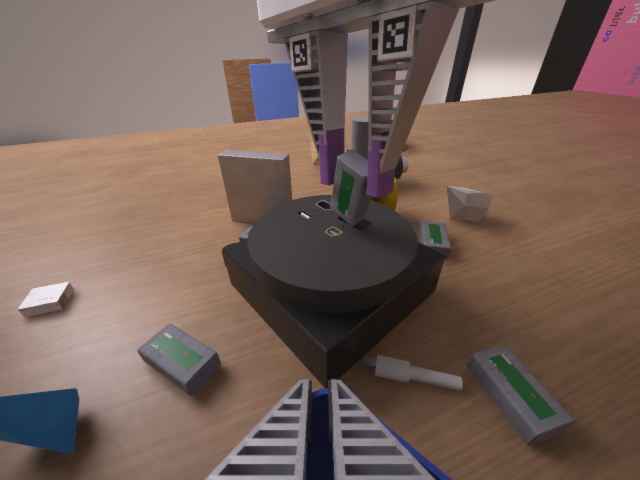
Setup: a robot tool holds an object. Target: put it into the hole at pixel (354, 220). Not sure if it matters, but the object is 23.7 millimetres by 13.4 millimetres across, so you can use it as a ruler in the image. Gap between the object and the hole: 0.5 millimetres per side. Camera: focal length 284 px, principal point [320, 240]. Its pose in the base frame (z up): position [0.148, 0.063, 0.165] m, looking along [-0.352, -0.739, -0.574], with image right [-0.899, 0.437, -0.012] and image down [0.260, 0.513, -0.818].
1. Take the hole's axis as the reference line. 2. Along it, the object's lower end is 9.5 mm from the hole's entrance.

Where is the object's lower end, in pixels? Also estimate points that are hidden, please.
[347, 213]

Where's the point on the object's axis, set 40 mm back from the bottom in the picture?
[357, 167]

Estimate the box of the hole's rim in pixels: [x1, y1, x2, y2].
[336, 211, 374, 231]

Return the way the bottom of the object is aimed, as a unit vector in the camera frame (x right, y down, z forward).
[-0.07, 0.59, 0.80]

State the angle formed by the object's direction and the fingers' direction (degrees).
27 degrees

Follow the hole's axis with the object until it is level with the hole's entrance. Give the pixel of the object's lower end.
[346, 224]

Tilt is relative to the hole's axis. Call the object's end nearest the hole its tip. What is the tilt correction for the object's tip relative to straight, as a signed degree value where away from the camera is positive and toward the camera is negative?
-18°

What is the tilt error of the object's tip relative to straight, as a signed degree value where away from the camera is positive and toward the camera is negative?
+18°

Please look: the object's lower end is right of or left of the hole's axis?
left

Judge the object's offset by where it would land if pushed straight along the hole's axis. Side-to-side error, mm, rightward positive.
-5.7 mm

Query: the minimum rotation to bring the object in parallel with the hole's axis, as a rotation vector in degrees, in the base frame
[19, -4, 0]

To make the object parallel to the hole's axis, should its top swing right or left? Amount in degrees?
left, 7 degrees

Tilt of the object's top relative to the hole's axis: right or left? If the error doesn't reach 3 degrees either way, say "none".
right

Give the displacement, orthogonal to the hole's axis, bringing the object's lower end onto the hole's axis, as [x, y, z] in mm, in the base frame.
[-7.9, -1.7, 0.0]

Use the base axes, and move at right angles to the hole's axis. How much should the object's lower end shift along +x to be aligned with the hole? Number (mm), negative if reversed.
-7.9

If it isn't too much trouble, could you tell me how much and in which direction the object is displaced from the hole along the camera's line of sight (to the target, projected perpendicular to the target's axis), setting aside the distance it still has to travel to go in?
5.7 mm toward the camera

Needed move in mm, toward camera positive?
-5.7 mm
